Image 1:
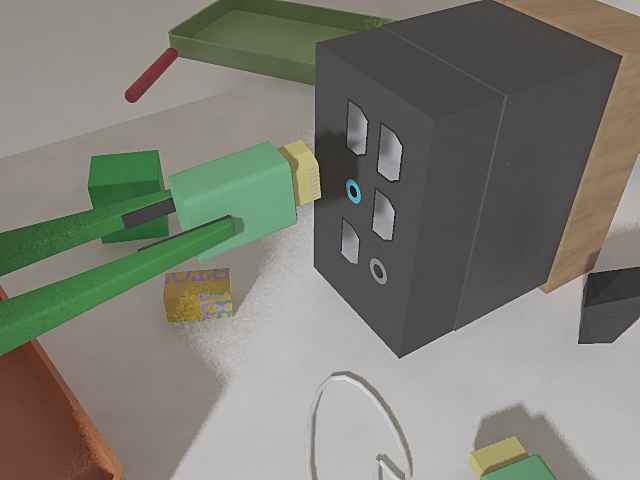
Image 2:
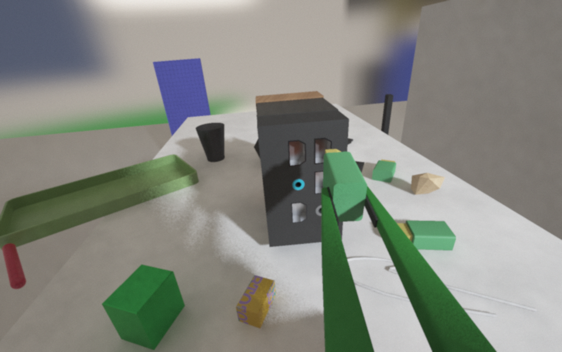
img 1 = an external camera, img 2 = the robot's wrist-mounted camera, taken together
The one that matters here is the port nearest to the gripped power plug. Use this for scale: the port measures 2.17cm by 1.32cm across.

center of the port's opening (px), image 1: (389, 155)
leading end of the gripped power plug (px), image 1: (311, 172)
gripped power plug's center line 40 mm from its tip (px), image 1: (209, 210)
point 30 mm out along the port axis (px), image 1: (325, 178)
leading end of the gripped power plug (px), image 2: (333, 162)
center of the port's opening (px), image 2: (322, 150)
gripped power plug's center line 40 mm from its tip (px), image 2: (345, 193)
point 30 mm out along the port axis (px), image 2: (331, 164)
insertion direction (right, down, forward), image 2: [-0.06, -0.45, 0.89]
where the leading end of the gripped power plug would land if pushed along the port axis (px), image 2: (322, 145)
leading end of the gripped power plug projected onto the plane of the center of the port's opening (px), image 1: (390, 144)
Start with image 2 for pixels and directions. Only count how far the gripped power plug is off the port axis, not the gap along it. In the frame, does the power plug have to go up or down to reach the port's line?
It has to go down in the frame.
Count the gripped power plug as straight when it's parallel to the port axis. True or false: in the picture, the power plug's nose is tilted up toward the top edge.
True
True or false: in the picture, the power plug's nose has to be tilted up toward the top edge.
False
